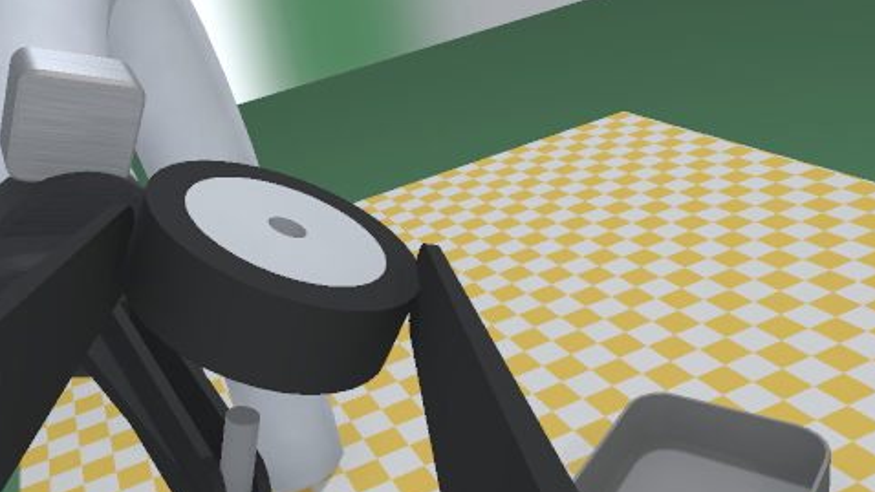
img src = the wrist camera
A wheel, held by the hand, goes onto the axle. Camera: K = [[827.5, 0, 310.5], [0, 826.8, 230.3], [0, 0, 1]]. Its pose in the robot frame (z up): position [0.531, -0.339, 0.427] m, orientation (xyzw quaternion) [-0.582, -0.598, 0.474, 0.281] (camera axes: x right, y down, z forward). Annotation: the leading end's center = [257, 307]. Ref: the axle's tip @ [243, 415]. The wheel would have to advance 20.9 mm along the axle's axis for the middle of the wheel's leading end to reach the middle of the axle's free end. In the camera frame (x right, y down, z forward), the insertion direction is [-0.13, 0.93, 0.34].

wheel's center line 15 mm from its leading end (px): [283, 238]
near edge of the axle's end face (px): [241, 425]
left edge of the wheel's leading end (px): [123, 265]
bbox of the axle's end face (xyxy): [225, 406, 260, 425]
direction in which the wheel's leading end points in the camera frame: [-0.34, 0.86, 0.39]
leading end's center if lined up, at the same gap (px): [254, 317]

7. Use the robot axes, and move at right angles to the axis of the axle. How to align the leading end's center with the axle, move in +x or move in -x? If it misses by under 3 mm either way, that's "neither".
+x

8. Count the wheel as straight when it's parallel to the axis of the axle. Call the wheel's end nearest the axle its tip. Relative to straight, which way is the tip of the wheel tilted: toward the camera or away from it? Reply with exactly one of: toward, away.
away

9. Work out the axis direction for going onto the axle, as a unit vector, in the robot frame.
[0.12, -0.32, -0.94]

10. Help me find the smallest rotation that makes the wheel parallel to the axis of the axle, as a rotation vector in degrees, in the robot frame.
[13, -2, 2]

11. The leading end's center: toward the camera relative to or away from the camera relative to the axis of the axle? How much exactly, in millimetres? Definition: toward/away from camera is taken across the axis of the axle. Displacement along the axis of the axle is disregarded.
away, 4 mm

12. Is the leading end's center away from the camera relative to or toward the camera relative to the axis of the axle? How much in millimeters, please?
away, 4 mm

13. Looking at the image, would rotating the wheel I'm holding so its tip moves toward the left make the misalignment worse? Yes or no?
Yes

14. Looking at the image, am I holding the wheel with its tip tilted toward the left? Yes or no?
Yes

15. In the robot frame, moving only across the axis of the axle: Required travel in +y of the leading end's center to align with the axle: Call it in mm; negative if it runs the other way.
+1
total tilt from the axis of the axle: 13 degrees
